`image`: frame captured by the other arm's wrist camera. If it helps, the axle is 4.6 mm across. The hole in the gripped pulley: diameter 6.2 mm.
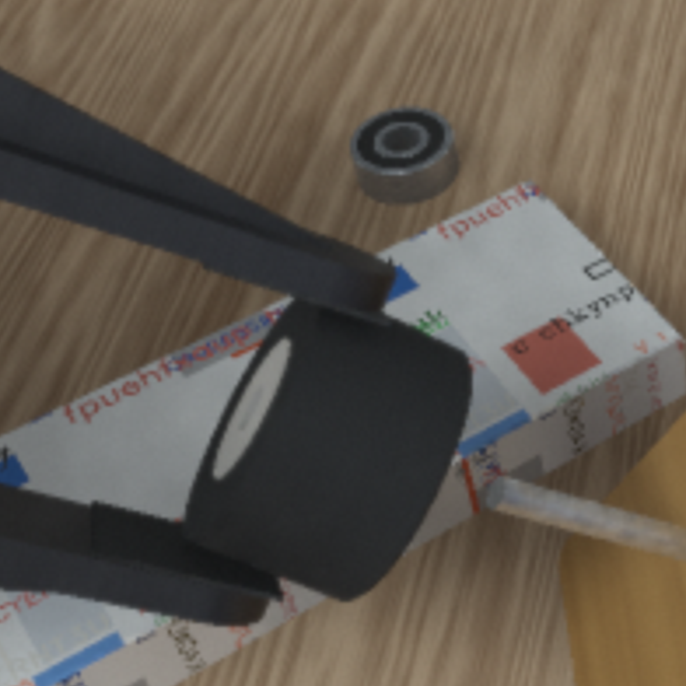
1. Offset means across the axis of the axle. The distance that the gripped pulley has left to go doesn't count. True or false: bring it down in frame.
False
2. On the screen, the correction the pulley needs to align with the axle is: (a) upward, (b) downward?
(a) upward
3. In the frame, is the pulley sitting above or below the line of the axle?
Below
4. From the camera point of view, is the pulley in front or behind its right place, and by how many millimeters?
In front, 3 mm
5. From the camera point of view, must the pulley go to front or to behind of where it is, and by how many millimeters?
To behind, 3 mm
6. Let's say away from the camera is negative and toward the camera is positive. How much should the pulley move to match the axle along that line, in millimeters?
-3 mm
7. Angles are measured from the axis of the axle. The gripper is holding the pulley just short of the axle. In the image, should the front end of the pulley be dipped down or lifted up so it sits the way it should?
up
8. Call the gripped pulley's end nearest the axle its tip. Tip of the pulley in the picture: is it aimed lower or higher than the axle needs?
lower
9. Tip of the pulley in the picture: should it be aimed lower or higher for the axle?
higher
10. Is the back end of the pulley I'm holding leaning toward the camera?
No.
